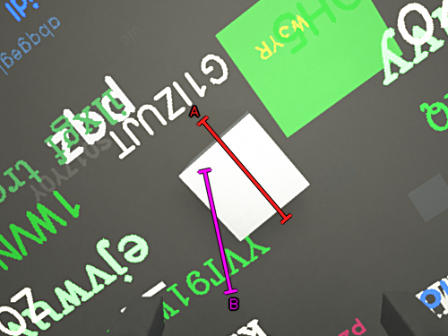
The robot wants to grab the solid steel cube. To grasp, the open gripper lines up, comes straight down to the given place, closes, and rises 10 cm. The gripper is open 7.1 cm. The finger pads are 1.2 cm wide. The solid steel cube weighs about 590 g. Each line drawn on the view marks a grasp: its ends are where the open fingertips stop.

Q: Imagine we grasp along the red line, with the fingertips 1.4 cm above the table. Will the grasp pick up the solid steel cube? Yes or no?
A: Yes
